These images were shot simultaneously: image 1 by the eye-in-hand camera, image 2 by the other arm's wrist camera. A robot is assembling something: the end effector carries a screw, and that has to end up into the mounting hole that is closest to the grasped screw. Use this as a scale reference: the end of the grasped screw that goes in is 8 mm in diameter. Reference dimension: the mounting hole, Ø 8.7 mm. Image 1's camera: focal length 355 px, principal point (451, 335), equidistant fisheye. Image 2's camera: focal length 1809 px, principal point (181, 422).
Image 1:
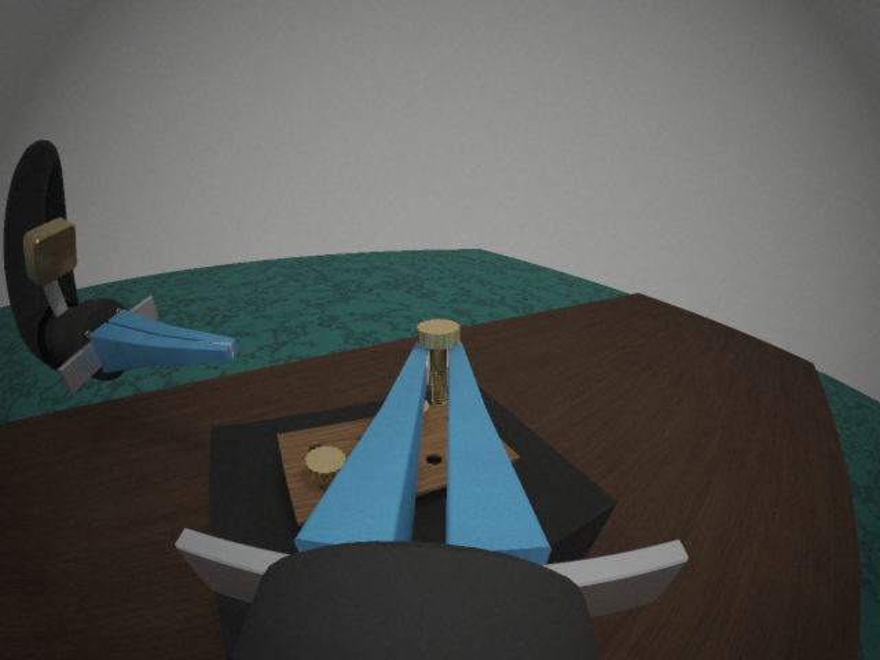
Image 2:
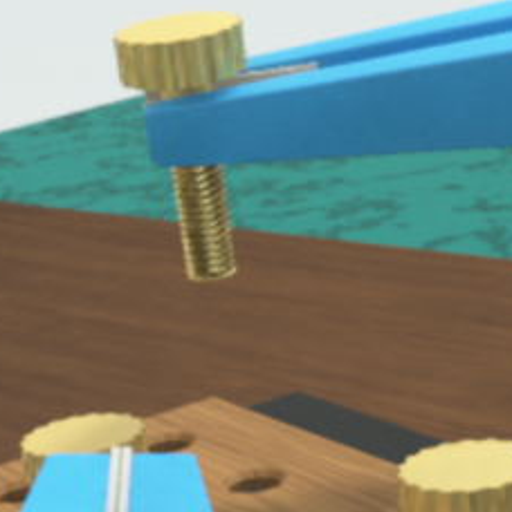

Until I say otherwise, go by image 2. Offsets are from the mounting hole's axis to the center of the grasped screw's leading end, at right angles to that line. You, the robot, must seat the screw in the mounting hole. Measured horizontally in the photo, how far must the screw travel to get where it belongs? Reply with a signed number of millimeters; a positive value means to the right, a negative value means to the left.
+1.9 mm
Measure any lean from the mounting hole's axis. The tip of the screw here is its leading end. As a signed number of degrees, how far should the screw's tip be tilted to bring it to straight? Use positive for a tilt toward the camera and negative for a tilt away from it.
+6°
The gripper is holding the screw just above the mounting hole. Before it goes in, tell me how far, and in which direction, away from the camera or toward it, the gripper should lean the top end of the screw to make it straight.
6 degrees, away from the camera
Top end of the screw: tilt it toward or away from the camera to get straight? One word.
away
